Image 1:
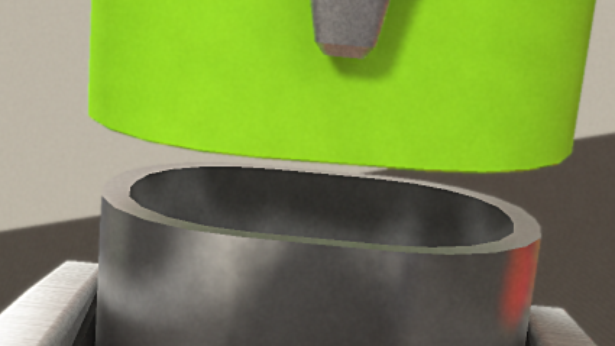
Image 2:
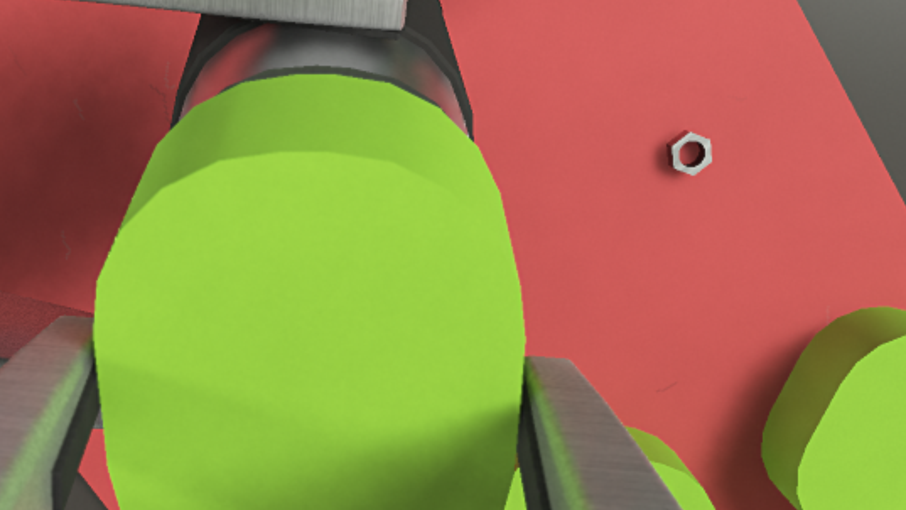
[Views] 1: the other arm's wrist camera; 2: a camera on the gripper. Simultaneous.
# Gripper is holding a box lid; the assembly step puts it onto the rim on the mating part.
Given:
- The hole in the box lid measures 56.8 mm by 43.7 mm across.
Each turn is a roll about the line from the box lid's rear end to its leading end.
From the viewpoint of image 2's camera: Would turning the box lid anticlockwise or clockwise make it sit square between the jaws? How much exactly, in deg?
Clockwise, 4.8°

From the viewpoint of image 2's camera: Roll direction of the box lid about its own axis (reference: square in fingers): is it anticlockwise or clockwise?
Anticlockwise

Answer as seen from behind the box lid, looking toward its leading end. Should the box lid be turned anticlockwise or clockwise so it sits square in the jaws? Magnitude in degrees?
Clockwise, 4.8°
